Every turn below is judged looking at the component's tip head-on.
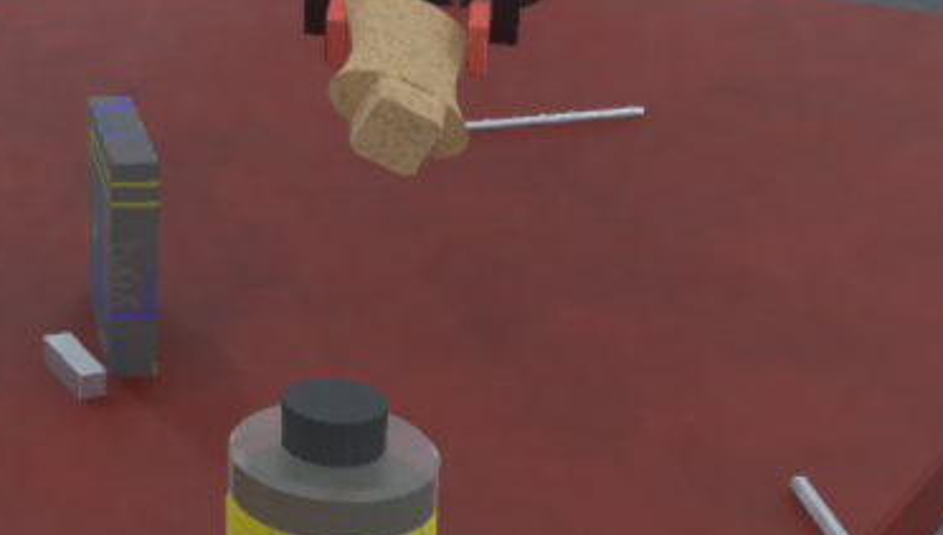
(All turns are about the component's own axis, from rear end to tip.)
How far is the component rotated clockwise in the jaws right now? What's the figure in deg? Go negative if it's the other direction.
26
